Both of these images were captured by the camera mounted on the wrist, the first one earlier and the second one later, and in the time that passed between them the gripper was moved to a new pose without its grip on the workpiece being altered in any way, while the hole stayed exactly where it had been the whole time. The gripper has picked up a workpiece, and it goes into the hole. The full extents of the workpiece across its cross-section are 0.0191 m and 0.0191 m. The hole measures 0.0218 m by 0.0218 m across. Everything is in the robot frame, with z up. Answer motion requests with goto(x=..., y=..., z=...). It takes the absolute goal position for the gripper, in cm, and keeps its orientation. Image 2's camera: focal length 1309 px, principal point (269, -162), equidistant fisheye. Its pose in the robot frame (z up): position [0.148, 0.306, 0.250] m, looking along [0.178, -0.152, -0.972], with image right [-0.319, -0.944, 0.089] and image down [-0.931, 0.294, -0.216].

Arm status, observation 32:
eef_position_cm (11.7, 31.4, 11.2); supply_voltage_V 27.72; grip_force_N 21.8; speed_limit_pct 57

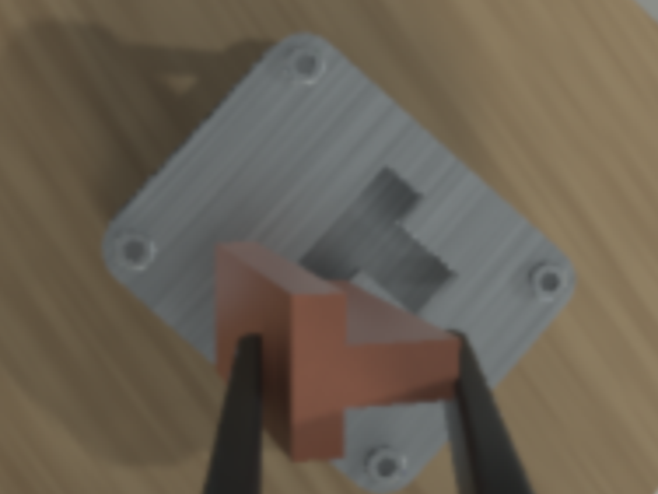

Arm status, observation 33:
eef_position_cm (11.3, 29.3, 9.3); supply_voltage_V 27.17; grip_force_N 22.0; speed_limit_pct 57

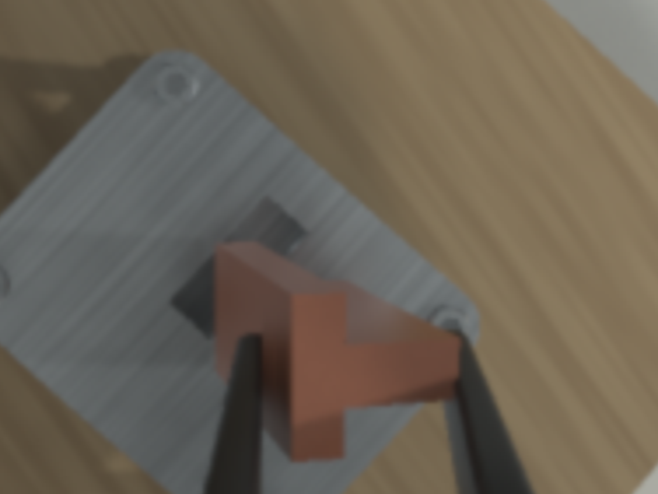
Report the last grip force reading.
22.0 N

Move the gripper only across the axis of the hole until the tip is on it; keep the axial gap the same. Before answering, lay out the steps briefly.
Now at (11.3, 29.3, 9.3)
Move by (0.1, 0.1, 0.0)
x: 11.3 + 0.1 = 11.4
y: 29.3 + 0.1 = 29.4
z: 9.3 + 0.0 = 9.3
Answer: goto(x=11.4, y=29.4, z=9.3)

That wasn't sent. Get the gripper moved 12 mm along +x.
goto(x=12.5, y=29.3, z=9.3)

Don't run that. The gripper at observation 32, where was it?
(11.7, 31.4, 11.2)
